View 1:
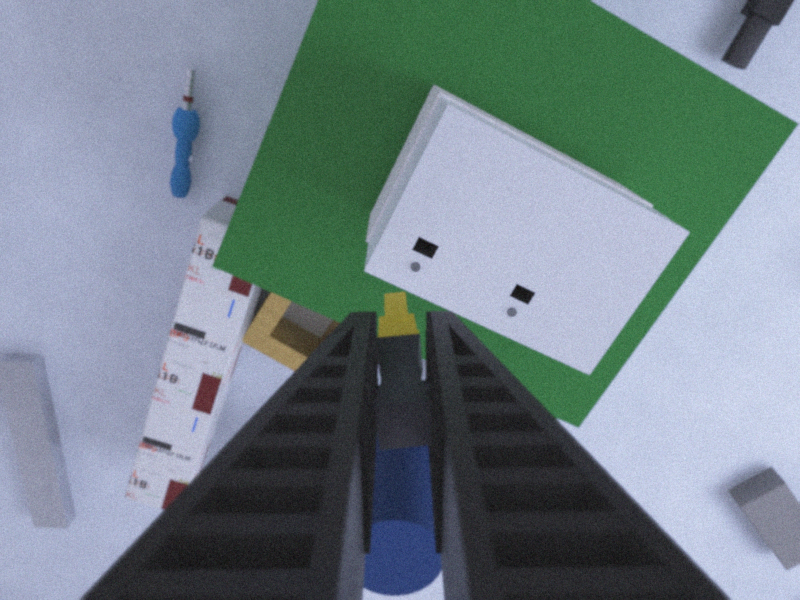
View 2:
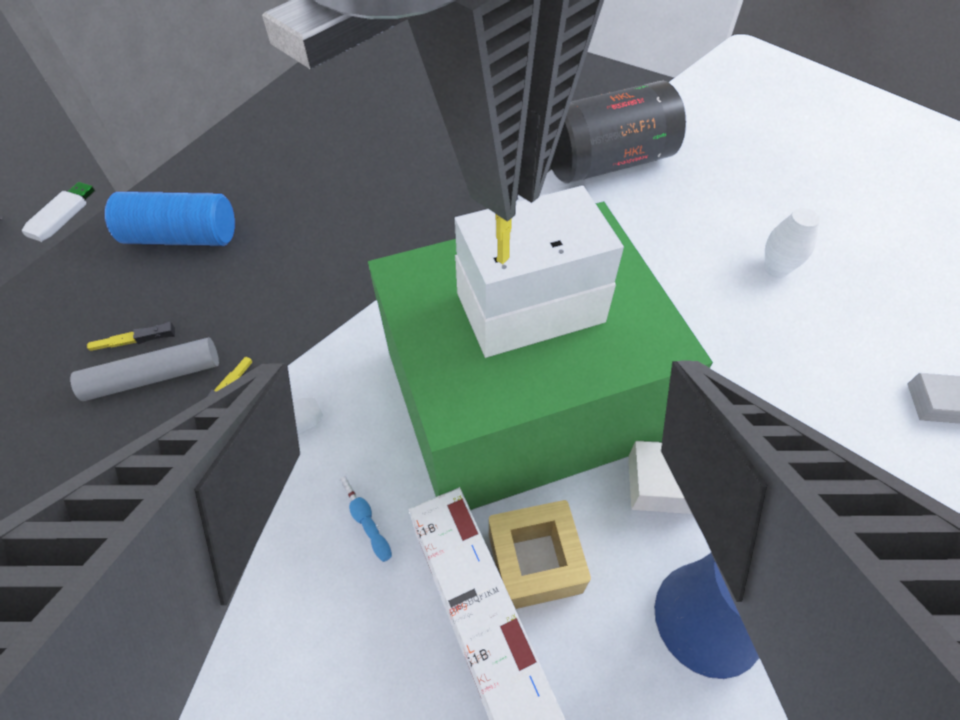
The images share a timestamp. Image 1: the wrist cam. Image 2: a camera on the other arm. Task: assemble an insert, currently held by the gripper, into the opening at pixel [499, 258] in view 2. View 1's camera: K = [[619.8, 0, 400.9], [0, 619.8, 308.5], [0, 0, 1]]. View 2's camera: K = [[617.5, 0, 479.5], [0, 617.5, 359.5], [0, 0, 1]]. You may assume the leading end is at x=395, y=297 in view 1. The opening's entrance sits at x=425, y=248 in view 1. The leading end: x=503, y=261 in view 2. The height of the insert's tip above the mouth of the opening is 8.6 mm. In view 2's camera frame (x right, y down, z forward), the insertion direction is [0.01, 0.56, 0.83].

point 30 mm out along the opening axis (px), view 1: x=433, y=308
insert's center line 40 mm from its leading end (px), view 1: x=402, y=402
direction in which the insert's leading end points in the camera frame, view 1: [-0.03, -0.35, 0.94]
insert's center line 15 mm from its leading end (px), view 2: x=503, y=227
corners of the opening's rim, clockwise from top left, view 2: x=492, y=257, x=504, y=254, x=507, y=260, x=495, y=263
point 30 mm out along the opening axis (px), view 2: x=501, y=193
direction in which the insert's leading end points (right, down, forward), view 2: [0.02, 0.60, 0.80]
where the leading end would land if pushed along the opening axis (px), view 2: x=502, y=278
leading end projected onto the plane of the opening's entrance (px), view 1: x=395, y=281

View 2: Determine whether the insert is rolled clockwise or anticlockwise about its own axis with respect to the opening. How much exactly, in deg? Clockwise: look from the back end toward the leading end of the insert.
anticlockwise, 31.3°

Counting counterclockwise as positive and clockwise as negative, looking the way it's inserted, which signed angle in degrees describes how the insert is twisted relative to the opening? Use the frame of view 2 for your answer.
31.3°

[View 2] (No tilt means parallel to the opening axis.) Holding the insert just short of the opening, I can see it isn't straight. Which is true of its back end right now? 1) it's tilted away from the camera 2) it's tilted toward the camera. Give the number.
1

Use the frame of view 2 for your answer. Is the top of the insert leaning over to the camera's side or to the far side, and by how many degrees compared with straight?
To the far side, 3.1 degrees.

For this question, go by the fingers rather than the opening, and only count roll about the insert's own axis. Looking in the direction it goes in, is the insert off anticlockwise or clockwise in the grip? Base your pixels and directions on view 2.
anticlockwise

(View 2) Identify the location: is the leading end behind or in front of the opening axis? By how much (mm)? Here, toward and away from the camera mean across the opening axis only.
in front, 9 mm

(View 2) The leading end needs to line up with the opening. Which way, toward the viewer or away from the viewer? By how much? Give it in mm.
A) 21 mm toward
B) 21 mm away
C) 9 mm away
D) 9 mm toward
C

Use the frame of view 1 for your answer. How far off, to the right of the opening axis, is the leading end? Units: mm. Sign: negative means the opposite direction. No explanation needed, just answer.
-6
